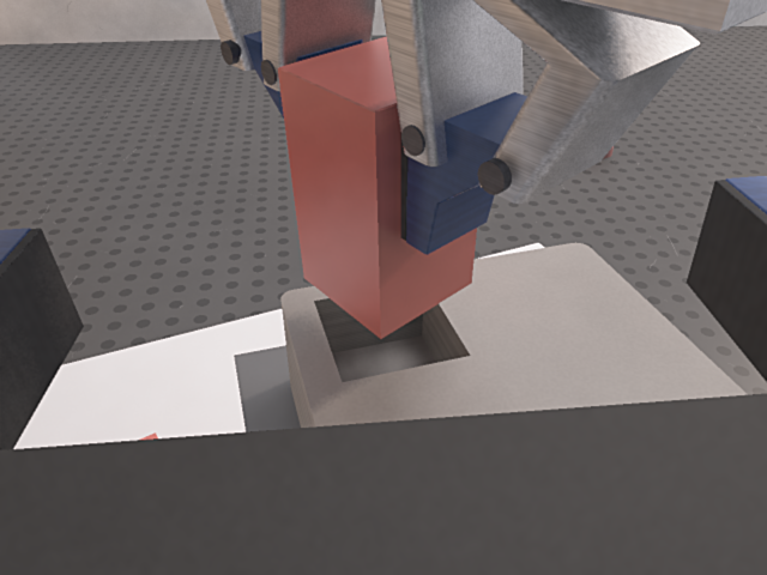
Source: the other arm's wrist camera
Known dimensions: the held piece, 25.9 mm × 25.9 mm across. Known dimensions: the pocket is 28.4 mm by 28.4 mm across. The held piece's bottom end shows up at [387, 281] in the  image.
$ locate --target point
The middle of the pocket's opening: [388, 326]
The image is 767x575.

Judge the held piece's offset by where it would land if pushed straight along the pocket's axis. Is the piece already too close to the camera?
No

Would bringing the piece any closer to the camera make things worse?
No

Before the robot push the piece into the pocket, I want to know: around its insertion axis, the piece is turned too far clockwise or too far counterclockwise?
Too far counterclockwise

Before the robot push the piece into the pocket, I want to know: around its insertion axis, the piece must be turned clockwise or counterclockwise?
Clockwise

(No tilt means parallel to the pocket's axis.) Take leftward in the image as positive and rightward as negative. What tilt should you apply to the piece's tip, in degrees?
1.5°

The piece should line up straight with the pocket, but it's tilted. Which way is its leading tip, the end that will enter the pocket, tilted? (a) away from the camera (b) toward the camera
a

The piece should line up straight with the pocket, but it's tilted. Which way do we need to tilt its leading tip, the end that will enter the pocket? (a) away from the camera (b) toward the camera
b

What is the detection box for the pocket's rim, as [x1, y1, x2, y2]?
[313, 281, 470, 382]

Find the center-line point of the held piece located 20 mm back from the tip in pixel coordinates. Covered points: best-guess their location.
[385, 202]

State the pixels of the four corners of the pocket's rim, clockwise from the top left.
[313, 300], [425, 281], [470, 355], [342, 382]

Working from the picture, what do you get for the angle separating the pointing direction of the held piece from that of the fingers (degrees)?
0.0

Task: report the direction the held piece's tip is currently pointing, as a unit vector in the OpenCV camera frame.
[0.02, 0.78, 0.63]

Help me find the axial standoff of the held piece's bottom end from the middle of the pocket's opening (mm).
11.6

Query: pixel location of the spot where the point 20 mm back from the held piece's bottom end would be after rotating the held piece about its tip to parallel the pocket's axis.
[388, 199]

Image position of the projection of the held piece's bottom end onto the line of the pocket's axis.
[388, 285]

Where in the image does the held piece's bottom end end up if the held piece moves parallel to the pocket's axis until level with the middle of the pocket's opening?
[386, 322]
